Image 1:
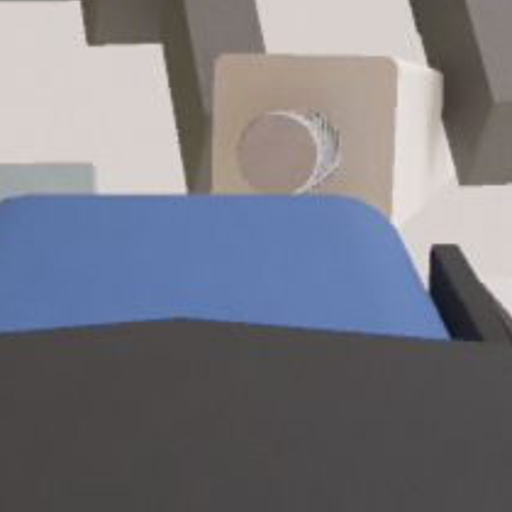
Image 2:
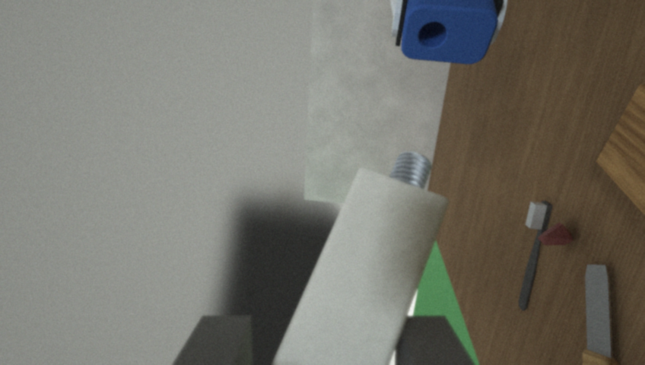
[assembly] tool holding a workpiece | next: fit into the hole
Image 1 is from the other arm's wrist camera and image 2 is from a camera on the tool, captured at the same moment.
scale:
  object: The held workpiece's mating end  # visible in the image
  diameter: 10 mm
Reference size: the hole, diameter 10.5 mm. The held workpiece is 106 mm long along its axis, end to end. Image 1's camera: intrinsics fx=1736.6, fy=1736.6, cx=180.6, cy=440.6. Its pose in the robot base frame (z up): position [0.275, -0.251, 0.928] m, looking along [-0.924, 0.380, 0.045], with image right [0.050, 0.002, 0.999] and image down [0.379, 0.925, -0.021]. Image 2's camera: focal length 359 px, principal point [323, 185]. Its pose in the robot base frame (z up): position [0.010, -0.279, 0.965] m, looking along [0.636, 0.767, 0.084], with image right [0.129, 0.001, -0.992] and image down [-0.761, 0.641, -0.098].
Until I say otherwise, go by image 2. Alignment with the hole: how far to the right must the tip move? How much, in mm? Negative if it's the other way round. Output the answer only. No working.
+5
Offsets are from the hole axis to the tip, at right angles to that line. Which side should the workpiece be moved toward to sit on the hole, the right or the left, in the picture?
right
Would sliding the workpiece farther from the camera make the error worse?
No
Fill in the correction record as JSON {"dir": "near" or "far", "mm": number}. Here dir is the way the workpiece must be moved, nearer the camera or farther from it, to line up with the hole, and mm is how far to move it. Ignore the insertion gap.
{"dir": "far", "mm": 1}
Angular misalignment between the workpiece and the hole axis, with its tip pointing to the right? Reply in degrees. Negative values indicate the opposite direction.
+16
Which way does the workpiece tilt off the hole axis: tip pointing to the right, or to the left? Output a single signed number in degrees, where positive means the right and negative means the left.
+16
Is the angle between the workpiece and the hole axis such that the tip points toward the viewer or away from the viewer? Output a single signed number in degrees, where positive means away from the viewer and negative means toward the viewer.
-5
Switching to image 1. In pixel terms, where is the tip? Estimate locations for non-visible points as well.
[277, 154]
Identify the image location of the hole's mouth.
[254, 336]
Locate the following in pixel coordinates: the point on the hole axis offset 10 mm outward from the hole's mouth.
[250, 300]
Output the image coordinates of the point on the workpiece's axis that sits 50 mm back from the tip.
[351, 138]
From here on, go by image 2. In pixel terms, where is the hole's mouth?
[432, 35]
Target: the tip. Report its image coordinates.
[414, 161]
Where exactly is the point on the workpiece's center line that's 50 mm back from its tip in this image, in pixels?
[342, 338]
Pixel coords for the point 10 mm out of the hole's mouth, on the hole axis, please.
[432, 49]
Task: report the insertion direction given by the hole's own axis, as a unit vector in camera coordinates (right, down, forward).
[0.18, -0.77, 0.61]
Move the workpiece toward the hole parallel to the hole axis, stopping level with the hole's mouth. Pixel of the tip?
[418, 33]
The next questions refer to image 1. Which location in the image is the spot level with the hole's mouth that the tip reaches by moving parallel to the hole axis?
[325, 333]
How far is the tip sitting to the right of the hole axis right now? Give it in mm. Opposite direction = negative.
+5
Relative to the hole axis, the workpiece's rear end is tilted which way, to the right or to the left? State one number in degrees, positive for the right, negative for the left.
+13
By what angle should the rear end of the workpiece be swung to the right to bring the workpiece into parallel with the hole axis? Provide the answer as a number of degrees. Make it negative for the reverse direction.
-13
